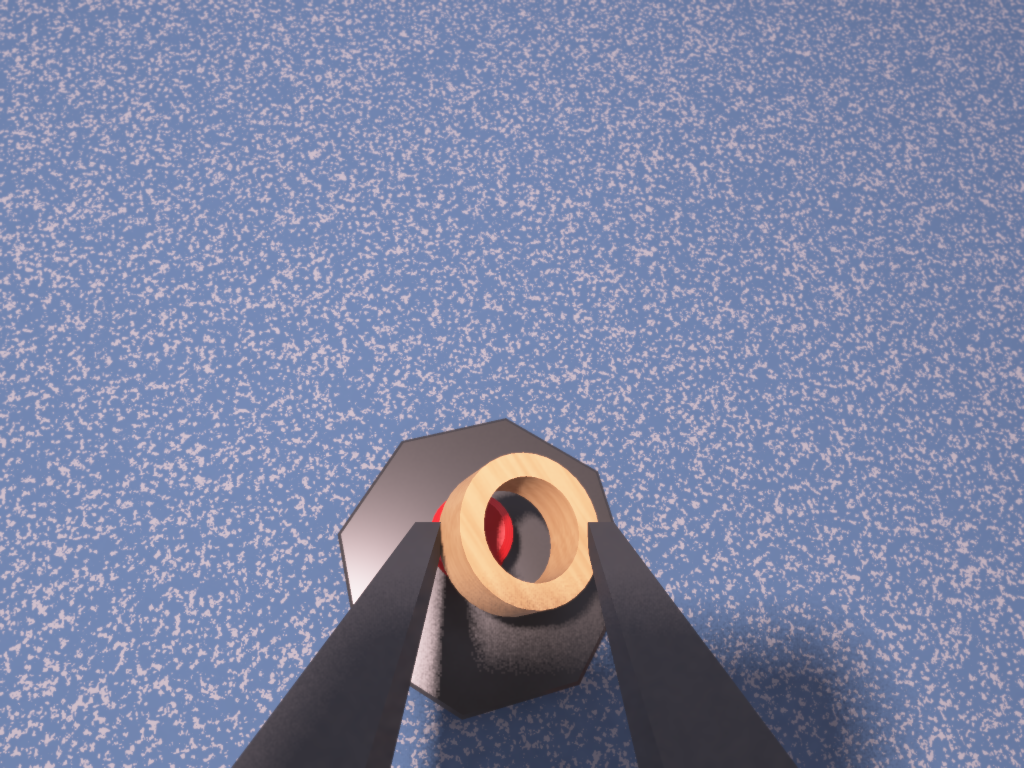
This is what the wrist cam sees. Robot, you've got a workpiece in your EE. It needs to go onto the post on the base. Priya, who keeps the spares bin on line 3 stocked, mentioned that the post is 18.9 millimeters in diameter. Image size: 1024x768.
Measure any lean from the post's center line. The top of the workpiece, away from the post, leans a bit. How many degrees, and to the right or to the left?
21° to the right

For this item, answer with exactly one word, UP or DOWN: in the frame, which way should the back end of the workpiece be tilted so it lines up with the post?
DOWN

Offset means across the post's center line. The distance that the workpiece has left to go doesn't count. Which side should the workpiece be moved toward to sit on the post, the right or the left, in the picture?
left

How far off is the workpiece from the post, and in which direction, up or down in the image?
3 mm down

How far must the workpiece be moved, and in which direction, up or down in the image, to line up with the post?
3 mm up
